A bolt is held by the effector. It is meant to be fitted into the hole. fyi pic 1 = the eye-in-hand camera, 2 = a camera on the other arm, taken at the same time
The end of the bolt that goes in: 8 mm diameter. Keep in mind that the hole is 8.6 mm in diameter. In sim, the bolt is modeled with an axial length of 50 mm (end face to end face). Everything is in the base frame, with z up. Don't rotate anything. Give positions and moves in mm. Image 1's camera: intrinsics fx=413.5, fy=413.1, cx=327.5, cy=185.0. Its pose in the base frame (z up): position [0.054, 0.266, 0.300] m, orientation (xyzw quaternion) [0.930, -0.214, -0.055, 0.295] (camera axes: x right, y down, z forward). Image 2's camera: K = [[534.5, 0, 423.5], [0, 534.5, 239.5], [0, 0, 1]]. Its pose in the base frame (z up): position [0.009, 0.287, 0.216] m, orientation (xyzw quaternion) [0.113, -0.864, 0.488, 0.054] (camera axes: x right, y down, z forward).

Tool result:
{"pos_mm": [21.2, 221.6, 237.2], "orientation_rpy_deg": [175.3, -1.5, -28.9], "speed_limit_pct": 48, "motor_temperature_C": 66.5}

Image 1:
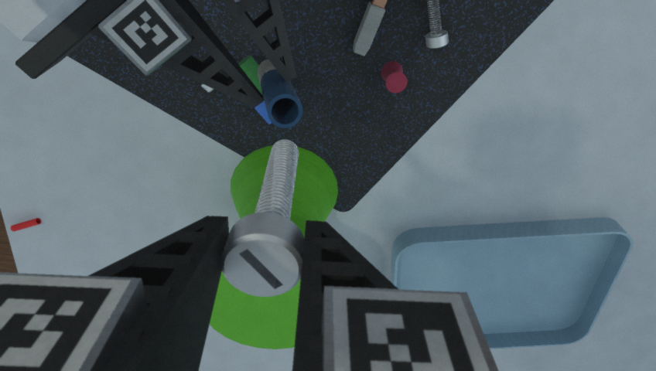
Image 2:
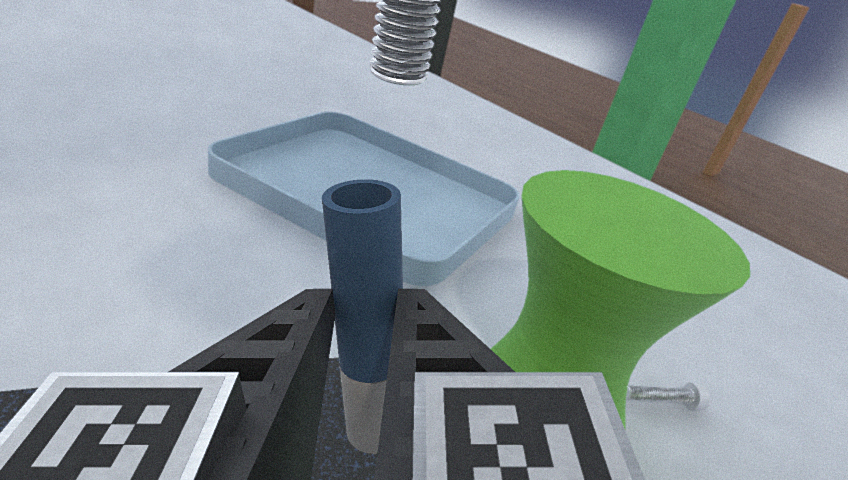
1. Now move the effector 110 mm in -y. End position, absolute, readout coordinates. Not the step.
[21.2, 111.6, 237.2]

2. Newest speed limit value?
48%

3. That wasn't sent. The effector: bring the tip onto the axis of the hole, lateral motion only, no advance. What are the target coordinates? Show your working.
Now at [21.2, 221.6, 237.2]
Move by [4.7, 4.7, -1.0]
x: 21.2 + 4.7 = 25.9
y: 221.6 + 4.7 = 226.3
z: 237.2 - 1.0 = 236.2
Answer: [25.9, 226.3, 236.2]
